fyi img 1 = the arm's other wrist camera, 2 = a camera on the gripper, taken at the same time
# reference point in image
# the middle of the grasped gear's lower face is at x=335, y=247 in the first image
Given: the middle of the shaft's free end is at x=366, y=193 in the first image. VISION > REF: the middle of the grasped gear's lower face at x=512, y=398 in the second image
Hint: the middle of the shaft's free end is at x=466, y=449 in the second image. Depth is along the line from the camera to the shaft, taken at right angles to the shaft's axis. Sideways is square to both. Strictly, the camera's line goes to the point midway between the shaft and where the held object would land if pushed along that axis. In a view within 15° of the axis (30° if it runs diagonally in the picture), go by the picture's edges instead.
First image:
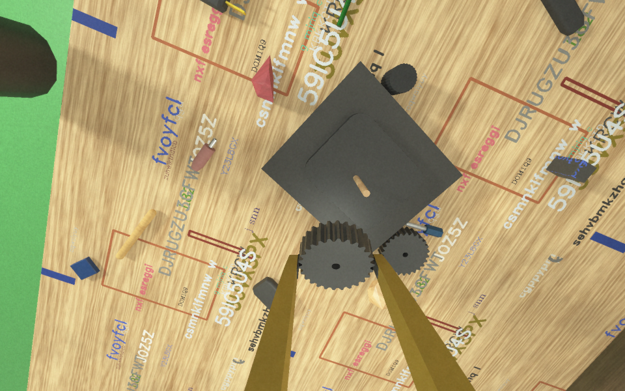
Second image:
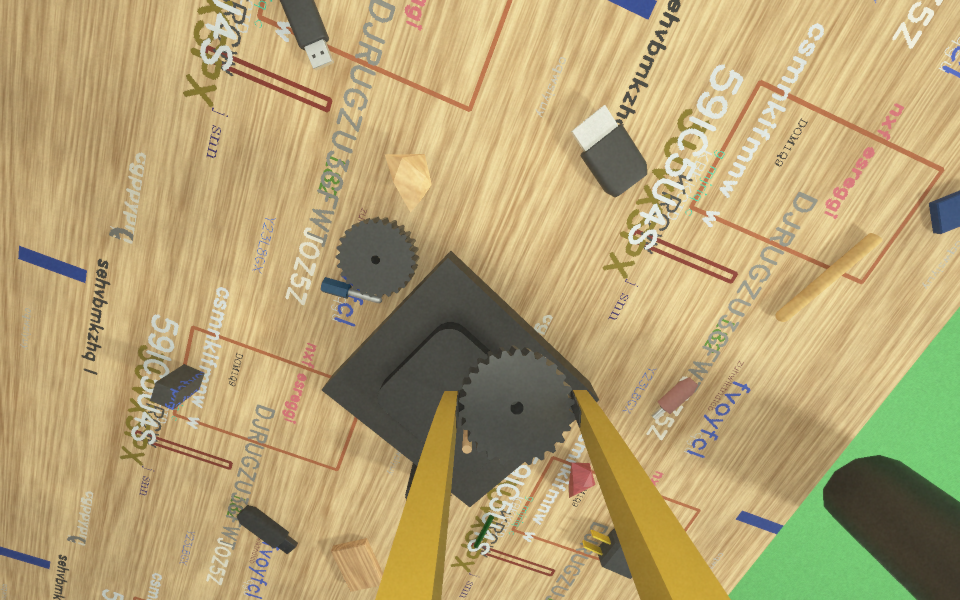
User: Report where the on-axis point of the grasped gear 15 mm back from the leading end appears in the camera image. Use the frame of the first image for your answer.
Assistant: x=335, y=263
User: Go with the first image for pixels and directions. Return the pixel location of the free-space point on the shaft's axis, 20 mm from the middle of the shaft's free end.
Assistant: x=372, y=202
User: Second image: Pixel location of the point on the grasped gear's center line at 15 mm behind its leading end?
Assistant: x=516, y=406
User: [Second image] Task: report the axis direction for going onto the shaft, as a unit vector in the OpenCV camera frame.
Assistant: [0.02, -0.29, 0.96]
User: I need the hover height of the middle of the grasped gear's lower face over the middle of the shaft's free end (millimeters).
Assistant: 11.4 mm
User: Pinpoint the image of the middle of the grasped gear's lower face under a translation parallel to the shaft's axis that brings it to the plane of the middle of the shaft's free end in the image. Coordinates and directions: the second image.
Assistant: x=510, y=386
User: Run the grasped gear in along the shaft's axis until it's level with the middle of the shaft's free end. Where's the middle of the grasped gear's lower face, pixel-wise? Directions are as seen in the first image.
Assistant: x=334, y=240
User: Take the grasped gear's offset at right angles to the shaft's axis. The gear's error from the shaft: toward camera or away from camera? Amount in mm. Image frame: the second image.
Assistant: Toward camera, 36.4 mm.
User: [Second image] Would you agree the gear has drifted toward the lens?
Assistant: Yes
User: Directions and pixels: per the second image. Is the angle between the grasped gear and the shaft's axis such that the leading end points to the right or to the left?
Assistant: Left
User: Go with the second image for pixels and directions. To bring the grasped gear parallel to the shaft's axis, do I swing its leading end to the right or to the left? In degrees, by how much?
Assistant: Right, 3 degrees
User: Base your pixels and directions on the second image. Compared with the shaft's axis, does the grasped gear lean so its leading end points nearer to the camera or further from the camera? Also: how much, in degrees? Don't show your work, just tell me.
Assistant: Further, 17 degrees
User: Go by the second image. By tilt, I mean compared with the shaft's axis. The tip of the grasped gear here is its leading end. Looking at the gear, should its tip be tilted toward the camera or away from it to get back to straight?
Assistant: toward
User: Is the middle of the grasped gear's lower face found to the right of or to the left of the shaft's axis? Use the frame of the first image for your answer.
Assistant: Left
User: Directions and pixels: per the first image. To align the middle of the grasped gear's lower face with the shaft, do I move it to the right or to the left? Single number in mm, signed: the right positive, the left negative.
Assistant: 33.8
